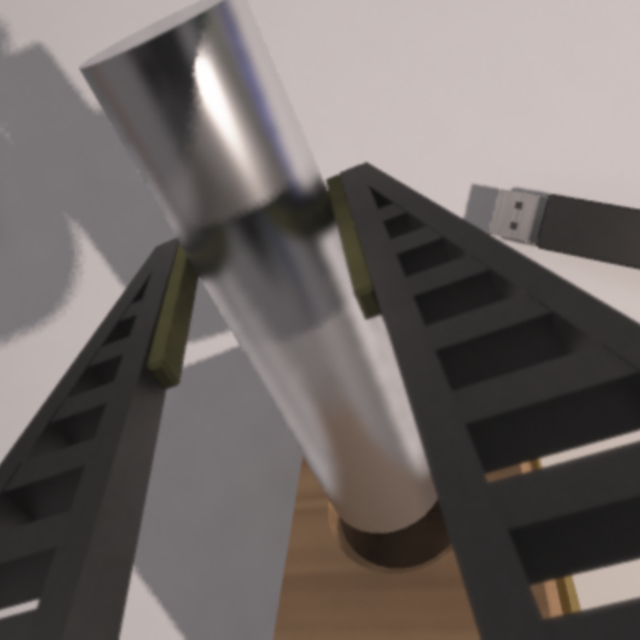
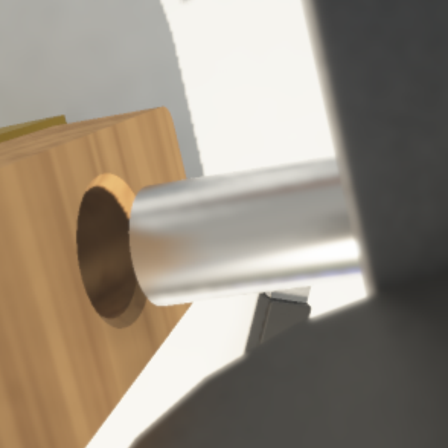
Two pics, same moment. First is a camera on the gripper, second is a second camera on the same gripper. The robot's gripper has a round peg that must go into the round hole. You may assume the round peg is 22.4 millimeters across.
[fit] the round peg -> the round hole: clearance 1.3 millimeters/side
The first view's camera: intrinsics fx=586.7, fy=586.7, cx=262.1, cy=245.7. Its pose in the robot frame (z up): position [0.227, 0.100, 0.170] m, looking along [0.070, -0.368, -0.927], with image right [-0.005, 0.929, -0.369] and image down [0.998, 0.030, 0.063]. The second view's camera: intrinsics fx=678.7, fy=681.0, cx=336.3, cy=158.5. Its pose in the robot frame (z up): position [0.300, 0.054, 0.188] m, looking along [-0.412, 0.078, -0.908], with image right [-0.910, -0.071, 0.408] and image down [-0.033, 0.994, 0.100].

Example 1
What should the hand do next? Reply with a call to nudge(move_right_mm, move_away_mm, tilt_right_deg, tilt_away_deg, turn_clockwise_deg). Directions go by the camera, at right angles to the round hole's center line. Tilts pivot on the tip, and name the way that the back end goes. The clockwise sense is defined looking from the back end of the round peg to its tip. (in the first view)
nudge(0.3, 0.7, 0, 0, 0)
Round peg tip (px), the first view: [384, 477]
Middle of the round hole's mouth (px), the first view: [397, 499]
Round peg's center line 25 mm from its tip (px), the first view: [338, 385]
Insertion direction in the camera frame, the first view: [0.40, 0.80, 0.44]
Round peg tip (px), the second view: [157, 245]
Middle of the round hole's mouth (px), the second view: [117, 249]
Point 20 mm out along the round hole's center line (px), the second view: [218, 234]
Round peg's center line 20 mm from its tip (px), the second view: [260, 229]
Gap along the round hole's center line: 8 mm
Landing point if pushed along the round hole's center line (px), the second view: [116, 251]
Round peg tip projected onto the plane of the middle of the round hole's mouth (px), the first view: [397, 503]
